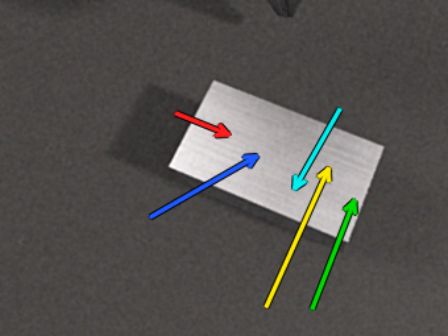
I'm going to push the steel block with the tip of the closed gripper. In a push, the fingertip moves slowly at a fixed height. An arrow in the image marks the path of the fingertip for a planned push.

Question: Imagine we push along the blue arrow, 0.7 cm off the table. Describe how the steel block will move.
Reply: It slides, and turns clockwise by about 45° (seen from above).

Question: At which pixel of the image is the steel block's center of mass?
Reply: [282, 171]

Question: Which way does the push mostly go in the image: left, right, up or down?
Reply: right

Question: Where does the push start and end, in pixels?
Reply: From [151, 216] to [256, 156]
